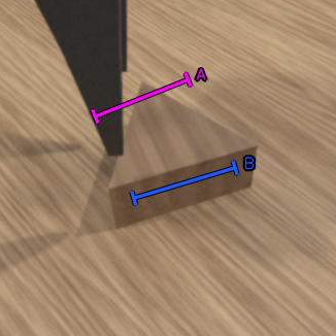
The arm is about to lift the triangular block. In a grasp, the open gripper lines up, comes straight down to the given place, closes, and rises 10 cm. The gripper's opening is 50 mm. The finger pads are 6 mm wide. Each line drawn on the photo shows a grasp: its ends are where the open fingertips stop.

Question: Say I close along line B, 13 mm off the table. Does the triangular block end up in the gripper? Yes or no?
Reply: No
